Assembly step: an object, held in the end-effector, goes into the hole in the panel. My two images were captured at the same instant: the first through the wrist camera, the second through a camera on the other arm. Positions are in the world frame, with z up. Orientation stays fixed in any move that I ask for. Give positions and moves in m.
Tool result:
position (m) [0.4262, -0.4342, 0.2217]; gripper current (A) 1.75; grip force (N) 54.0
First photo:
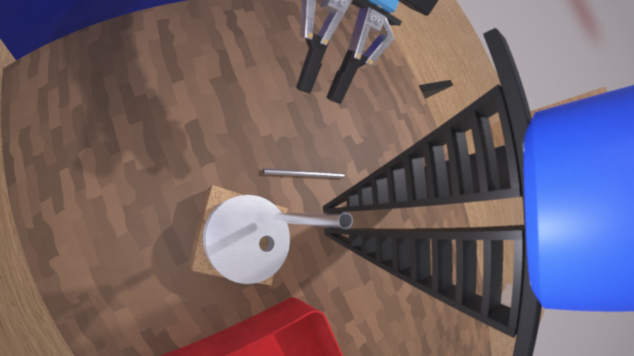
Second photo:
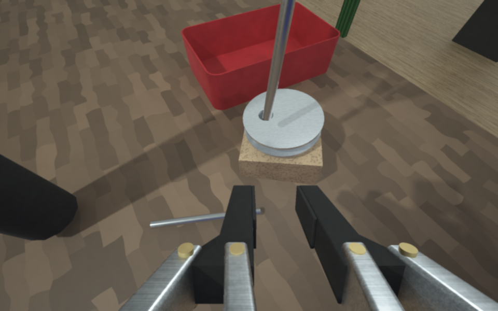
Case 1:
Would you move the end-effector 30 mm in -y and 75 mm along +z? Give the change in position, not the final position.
[0.0000, -0.0300, 0.0750]
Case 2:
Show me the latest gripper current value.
1.75 A
